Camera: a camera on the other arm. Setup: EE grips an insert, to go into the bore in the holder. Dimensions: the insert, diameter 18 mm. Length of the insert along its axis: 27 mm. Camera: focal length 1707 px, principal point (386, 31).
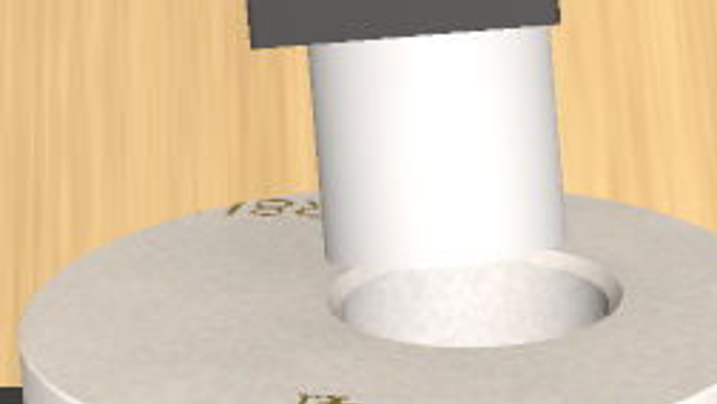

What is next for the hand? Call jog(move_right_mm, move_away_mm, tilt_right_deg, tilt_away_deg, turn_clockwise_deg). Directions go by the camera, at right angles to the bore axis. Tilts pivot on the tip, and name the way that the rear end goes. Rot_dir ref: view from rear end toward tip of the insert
jog(2.0, -0.8, 3, -9, 0)
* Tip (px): (445, 246)
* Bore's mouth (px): (474, 291)
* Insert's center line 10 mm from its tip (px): (434, 112)
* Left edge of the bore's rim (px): (340, 294)
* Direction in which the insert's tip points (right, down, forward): [0.08, 1.00, 0.03]
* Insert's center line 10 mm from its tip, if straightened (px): (441, 115)
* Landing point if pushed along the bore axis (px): (447, 288)
